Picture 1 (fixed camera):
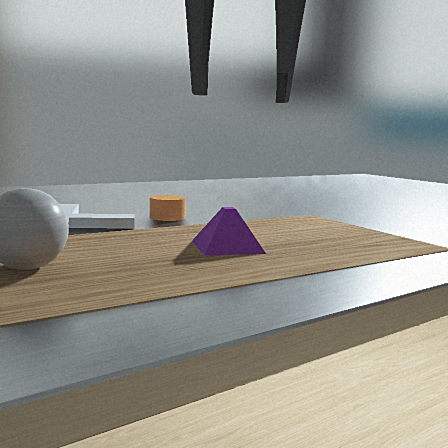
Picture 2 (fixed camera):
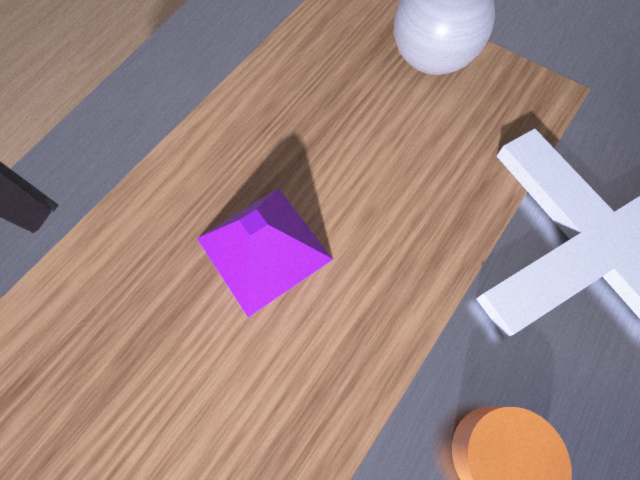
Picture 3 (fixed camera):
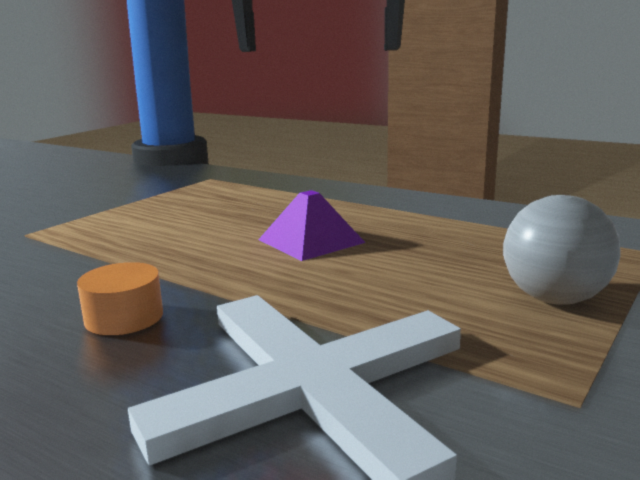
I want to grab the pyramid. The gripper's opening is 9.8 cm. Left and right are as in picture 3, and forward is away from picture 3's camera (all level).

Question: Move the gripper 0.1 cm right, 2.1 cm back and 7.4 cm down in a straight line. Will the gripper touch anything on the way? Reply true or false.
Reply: false
